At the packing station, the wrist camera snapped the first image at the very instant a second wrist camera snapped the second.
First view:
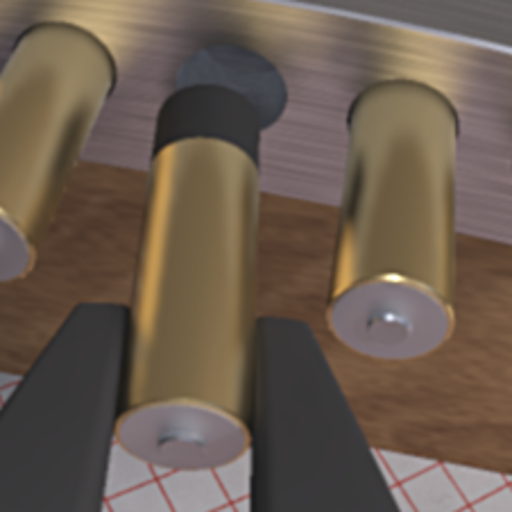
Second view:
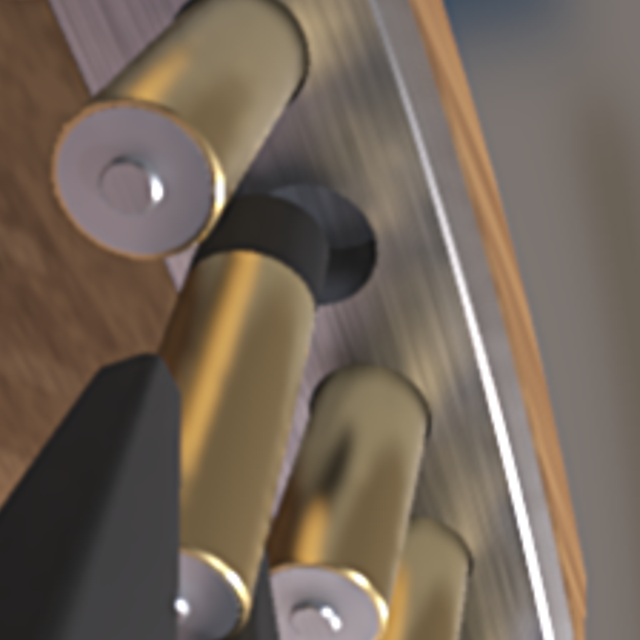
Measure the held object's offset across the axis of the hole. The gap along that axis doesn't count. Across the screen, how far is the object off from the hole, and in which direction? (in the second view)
5 mm to the left
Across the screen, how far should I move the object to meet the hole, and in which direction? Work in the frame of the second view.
5 mm to the right
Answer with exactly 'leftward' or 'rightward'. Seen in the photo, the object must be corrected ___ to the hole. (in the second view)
rightward
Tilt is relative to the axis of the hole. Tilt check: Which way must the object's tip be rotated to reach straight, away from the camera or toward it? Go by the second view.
The tip must be rotated 5.7° away from the camera.
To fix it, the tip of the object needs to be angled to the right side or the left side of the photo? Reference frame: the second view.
It needs to be angled to the right side.
